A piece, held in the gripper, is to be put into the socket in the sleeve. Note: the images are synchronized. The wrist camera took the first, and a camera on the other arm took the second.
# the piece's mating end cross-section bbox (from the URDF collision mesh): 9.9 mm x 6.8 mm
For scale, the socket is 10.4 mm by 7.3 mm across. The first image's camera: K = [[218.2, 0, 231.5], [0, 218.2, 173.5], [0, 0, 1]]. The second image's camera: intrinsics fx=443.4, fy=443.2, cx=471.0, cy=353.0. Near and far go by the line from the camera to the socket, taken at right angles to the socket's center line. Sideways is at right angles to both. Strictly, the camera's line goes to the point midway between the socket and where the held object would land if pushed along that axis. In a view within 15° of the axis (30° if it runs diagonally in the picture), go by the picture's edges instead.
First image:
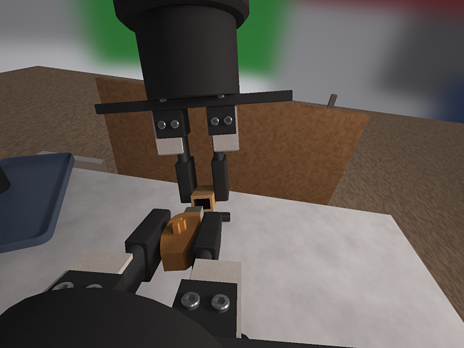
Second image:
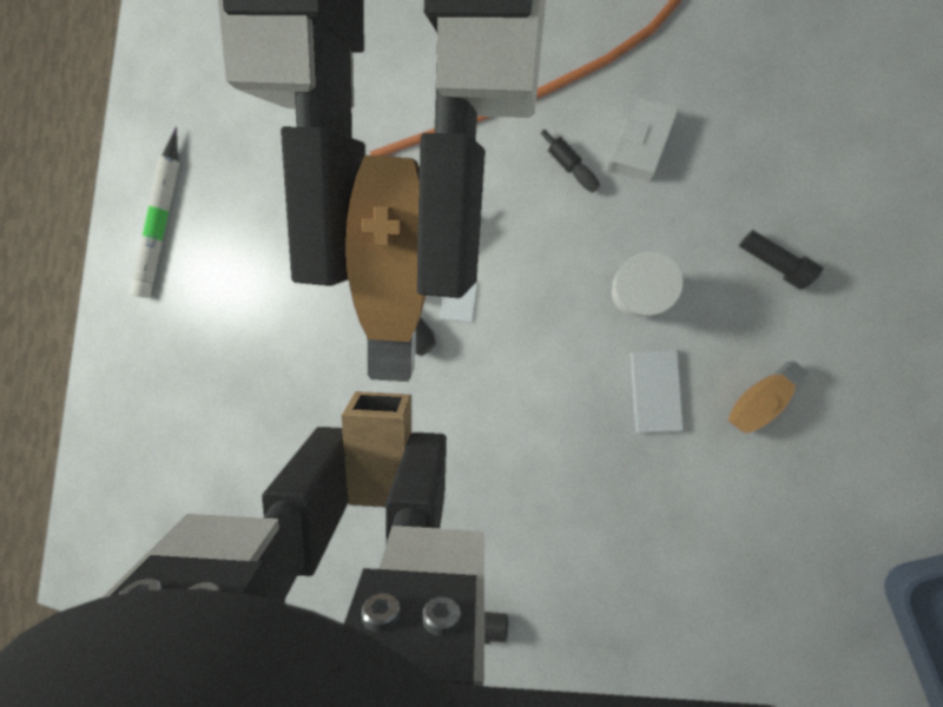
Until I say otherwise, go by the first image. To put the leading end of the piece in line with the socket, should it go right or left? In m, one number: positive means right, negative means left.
0.002
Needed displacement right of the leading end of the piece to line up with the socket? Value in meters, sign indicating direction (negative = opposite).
0.002
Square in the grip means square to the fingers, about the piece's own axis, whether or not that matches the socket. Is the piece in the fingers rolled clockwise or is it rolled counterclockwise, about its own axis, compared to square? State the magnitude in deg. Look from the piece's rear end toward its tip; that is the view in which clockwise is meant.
9° counterclockwise
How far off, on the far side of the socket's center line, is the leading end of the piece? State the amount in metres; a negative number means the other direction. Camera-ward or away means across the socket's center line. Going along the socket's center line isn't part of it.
0.003
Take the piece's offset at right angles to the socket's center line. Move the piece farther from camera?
No
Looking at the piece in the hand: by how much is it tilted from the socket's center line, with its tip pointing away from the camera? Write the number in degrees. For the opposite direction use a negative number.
-5
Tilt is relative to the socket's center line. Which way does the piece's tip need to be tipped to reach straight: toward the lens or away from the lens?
Away from the lens, by 5°.
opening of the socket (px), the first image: (202, 204)
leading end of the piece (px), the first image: (195, 210)
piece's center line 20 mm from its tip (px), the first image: (188, 227)
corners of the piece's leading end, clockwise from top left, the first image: (188, 206), (201, 205), (203, 214), (189, 215)
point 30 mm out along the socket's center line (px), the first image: (192, 224)
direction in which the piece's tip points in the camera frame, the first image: [0.04, -0.29, 0.96]
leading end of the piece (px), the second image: (391, 376)
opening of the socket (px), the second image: (378, 403)
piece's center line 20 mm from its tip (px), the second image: (392, 291)
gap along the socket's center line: 0.006 m
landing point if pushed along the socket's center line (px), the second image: (392, 400)
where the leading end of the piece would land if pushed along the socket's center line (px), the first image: (197, 207)
